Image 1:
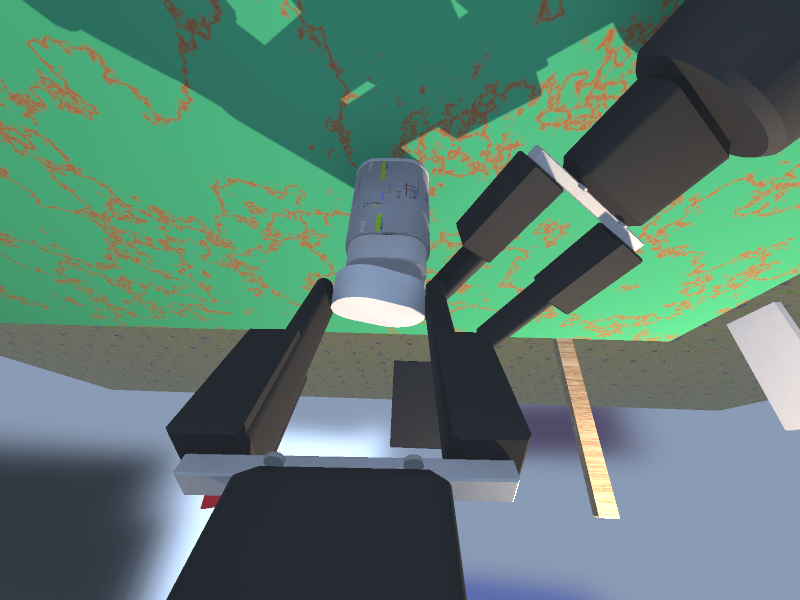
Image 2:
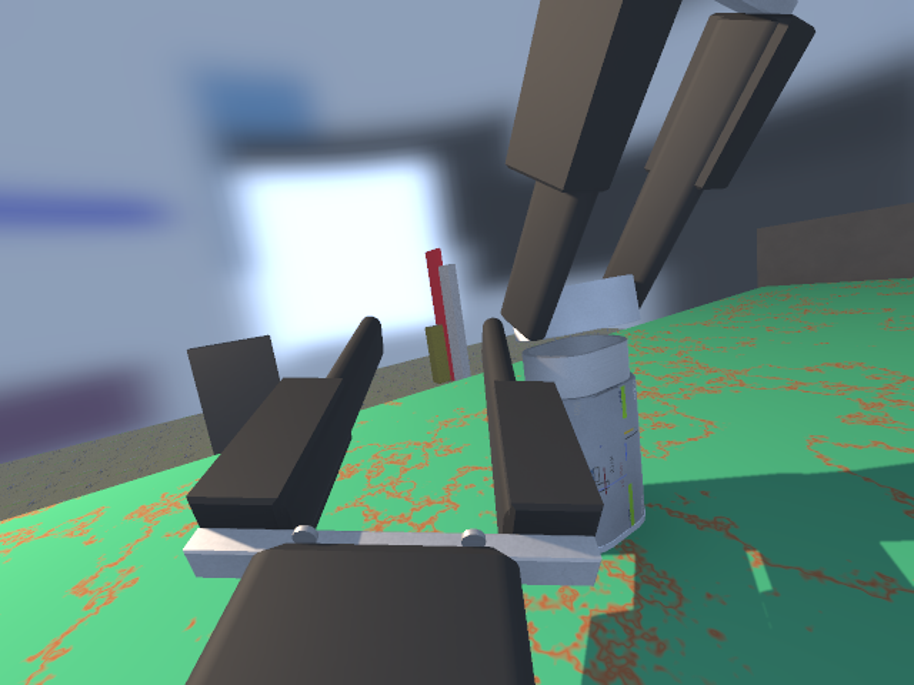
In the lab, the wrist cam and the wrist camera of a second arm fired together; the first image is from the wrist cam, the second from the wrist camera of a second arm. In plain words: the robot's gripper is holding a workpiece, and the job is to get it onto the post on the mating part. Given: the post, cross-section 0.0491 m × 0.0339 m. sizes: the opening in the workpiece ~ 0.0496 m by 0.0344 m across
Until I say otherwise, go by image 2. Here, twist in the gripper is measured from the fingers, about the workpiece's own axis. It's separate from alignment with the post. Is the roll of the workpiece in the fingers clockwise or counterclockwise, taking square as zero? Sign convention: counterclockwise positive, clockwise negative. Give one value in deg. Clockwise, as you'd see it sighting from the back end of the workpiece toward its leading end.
-27

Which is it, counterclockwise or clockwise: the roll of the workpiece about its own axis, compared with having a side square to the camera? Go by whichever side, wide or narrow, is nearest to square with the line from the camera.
Counterclockwise

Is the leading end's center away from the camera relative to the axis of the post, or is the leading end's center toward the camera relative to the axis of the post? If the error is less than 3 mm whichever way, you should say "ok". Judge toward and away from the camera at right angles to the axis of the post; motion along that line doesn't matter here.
ok

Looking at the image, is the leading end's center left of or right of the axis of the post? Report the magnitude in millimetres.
Right, 1.3 mm

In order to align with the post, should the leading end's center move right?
No

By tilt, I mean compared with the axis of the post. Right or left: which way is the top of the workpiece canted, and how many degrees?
Left, 5 degrees

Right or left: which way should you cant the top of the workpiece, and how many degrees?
Right, 5 degrees

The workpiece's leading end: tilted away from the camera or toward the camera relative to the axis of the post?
Toward

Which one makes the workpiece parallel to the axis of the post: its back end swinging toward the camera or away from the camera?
Toward

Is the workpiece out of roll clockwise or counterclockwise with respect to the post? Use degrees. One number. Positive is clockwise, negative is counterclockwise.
27
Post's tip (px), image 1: [386, 275]
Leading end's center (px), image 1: [381, 283]
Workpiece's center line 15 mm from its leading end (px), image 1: [379, 307]
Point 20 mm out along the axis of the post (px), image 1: [383, 303]
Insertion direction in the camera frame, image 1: [0.04, -0.86, 0.50]
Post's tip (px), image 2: [574, 345]
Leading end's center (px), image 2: [575, 330]
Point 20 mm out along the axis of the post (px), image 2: [569, 300]
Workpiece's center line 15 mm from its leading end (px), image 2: [569, 297]
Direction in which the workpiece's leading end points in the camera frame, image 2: [0.19, 0.98, 0.03]
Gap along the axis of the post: 6.2 mm
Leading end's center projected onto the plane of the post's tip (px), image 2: [577, 343]
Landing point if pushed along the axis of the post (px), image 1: [381, 275]

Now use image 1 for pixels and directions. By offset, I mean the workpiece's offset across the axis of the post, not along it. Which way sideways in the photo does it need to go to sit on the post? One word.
right

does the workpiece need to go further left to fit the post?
no

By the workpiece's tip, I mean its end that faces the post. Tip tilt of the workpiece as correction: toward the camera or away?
As correction, the tip should be tilted 8° away from the camera.

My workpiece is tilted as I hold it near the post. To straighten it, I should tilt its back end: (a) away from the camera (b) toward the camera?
b
